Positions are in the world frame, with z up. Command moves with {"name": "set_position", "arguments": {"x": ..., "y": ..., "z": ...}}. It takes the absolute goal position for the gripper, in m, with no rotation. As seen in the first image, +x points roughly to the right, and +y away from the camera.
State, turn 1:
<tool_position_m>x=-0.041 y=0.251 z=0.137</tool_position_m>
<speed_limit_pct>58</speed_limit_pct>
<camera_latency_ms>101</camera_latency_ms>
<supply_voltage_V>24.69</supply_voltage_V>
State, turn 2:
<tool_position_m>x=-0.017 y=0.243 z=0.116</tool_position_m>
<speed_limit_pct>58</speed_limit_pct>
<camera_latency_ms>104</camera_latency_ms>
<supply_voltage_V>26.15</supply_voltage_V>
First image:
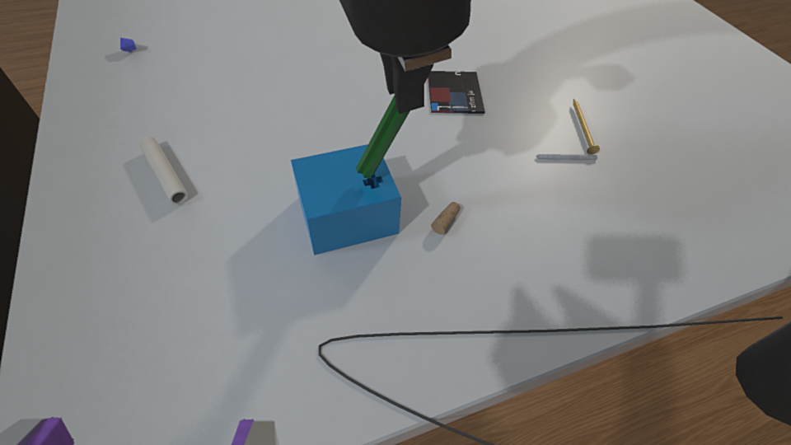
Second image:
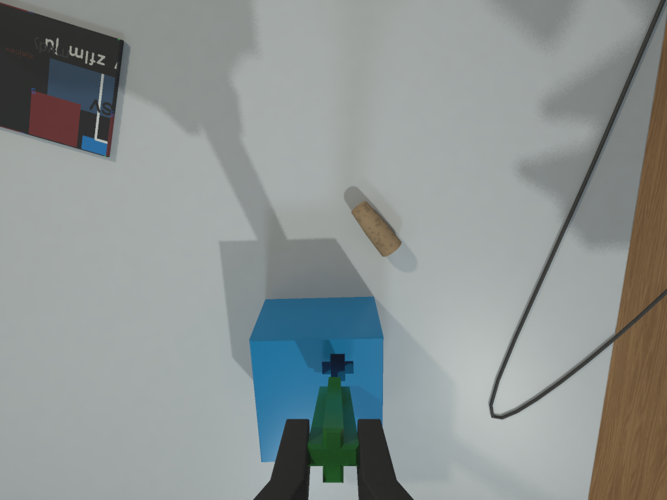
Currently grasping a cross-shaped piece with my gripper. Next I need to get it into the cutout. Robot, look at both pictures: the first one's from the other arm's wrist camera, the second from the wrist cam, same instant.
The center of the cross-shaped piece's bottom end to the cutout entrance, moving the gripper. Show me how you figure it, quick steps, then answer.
Now at x=-0.017 y=0.243 z=0.116
Move by x=0.006 y=0.001 z=-0.010
x: -0.017 + 0.006 = -0.011
y: 0.243 + 0.001 = 0.244
z: 0.116 - 0.010 = 0.106
Answer: {"name": "set_position", "arguments": {"x": -0.011, "y": 0.244, "z": 0.106}}
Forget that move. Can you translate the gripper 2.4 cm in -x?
{"name": "set_position", "arguments": {"x": -0.041, "y": 0.243, "z": 0.116}}
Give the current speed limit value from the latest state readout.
58%
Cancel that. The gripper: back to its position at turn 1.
{"name": "set_position", "arguments": {"x": -0.041, "y": 0.251, "z": 0.137}}
